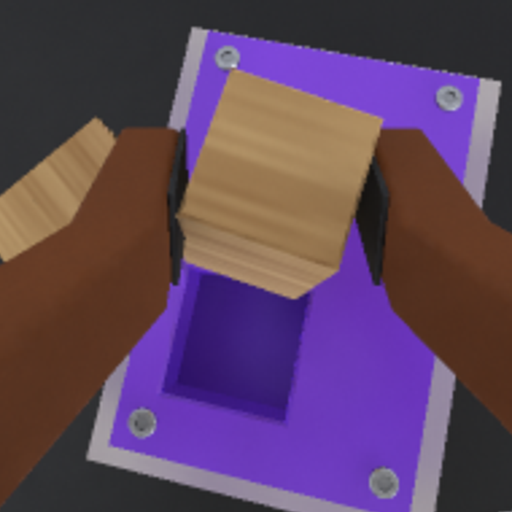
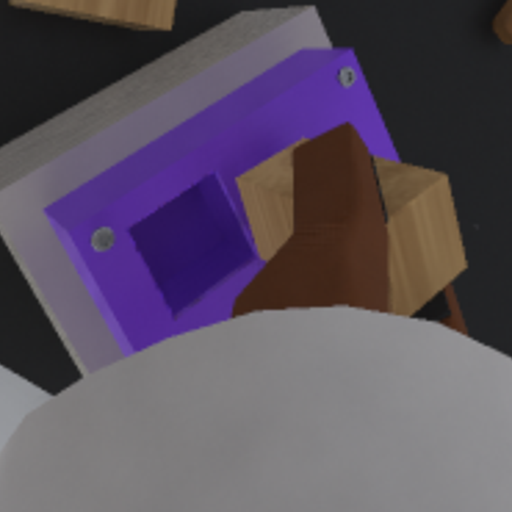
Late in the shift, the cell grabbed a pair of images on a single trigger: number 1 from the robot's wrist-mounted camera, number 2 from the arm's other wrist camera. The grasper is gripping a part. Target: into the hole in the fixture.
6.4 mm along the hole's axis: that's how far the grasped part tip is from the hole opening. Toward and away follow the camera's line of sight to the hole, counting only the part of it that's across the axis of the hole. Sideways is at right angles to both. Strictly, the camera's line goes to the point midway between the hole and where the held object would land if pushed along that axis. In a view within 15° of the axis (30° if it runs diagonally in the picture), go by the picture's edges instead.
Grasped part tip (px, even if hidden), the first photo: [257, 227]
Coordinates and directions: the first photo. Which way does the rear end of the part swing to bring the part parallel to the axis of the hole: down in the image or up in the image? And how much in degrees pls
Down, 3.6°
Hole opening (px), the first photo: [235, 343]
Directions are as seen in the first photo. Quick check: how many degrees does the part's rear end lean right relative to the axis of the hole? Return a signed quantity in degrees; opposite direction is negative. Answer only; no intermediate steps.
7.8
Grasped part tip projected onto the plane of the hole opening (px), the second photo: [267, 191]
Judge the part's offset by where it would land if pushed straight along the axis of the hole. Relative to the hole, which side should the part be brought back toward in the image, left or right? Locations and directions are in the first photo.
Left
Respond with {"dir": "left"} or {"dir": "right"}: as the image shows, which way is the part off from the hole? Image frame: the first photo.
{"dir": "right"}
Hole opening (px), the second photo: [195, 243]
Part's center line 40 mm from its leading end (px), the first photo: [279, 172]
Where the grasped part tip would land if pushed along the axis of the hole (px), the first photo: [259, 230]
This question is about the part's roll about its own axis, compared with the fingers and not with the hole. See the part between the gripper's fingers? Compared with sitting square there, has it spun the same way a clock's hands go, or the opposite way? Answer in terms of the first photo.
It has spun the same way as a clock's hands, by 18.6°.
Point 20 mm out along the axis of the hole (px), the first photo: [224, 348]
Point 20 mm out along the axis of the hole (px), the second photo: [234, 266]
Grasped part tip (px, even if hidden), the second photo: [280, 196]
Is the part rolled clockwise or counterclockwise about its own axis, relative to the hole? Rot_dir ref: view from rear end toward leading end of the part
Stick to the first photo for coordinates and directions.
Clockwise
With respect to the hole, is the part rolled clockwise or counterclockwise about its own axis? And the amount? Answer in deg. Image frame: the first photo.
Clockwise, 6.2°
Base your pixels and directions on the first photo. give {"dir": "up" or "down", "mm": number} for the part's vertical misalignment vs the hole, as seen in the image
{"dir": "up", "mm": 21.3}
